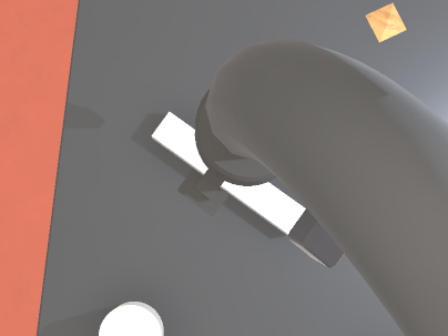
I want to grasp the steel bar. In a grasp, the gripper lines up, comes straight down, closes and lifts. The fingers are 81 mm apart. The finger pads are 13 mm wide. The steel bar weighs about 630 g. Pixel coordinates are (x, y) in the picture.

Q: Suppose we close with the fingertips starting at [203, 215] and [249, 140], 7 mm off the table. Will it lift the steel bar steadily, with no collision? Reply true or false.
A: true
